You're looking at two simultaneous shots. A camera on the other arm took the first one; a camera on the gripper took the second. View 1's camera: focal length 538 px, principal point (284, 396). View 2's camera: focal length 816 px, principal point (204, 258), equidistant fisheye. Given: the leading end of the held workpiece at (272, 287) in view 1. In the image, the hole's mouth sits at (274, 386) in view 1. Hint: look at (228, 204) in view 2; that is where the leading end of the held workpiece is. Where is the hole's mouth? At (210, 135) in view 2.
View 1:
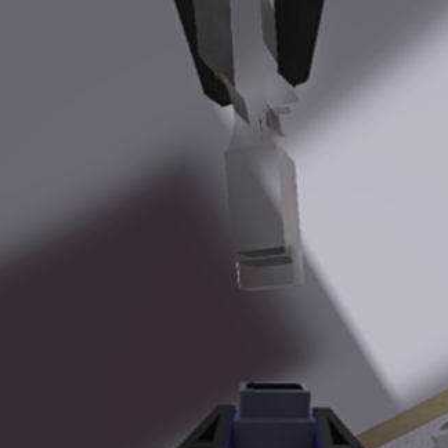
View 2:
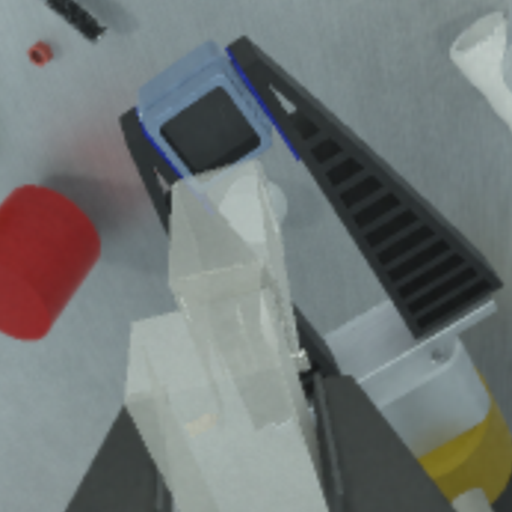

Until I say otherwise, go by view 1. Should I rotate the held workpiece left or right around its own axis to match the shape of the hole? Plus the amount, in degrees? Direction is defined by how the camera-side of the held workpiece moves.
right, 17°
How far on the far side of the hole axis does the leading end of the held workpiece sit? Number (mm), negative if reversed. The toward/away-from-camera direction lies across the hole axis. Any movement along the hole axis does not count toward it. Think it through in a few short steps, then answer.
View 1: tip at (272, 287), hole at (274, 386)
View 2: tip at (228, 204), hole at (210, 135)
Let g be the gap along the axis, d the offset away from view 1's camera, and s the offset to the right in view 1
s ≈ -0.9 mm
In view 1 it looks 30.4 mm out along the axis: 0.99 g + 0.12 d = 30.4
In view 2 it looks 13.6 mm out along the axis: 0.38 g - 0.88 d - 0.28 s = 13.6
Solving: g = 30.9 mm, d = -1.8 mm
Answer: -1.8
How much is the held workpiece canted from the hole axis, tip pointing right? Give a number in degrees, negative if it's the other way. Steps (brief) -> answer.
Tip at (272, 287)
50 mm back along its center line: (257, 114)
If it were straight, that would be at (275, 113)
The difference has a component of 17.4 px left
At about 3.42 px/mm, that's 17.4 / 3.42 = 5.1 mm
Its back end leans asin(5.1 / 50) = 6° that way, so its tip points right
Answer: +6
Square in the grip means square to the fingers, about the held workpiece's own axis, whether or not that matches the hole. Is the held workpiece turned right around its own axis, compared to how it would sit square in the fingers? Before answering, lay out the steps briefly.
Across its tip, its midline runs from (247, 289) to (298, 284)
Square in the fingers, that would run from (250, 289) to (296, 284)
So it's rolled about 12° right
Answer: yes
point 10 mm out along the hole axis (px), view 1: (274, 354)
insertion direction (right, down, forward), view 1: [-0.02, 0.99, 0.14]
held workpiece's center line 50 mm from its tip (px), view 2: (242, 377)
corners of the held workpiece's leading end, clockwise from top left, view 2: (176, 180), (257, 157), (278, 227), (201, 248)
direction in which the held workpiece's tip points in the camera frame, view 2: [-0.01, -0.55, 0.84]
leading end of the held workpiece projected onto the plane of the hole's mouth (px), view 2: (211, 143)
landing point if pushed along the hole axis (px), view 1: (271, 386)
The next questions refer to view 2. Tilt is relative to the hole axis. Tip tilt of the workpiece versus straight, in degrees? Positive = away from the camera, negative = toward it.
-2°
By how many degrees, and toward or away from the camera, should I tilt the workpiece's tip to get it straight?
2 degrees, away from the camera.
